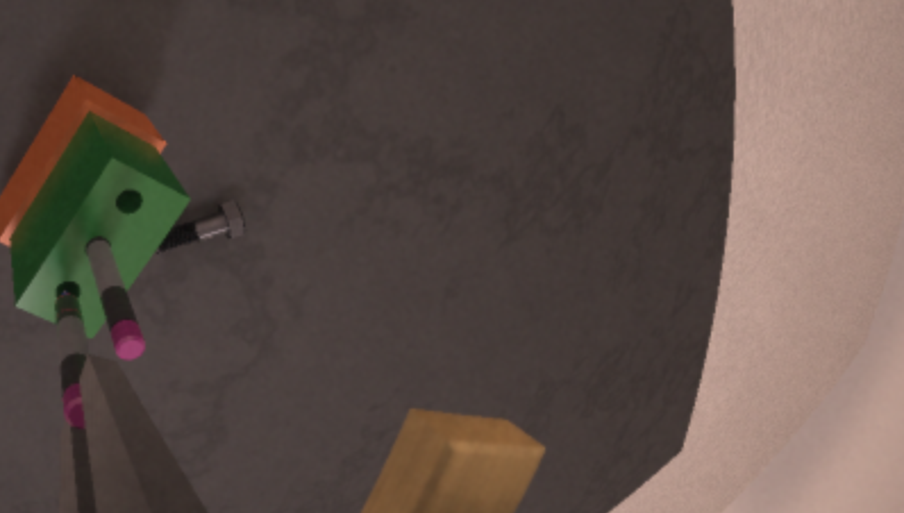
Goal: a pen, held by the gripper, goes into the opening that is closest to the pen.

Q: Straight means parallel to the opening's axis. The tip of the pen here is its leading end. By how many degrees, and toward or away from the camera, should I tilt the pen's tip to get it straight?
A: 15 degrees, toward the camera.
